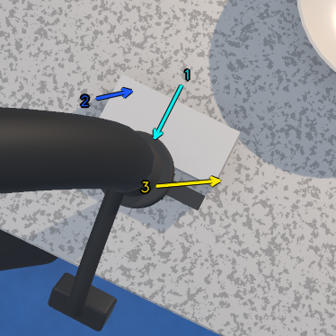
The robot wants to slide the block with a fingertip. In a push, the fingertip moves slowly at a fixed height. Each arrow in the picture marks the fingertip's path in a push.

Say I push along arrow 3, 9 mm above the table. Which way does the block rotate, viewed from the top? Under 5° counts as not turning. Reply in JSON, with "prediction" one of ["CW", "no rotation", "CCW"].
{"prediction": "CCW"}

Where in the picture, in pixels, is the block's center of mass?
[168, 132]

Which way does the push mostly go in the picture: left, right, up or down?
right
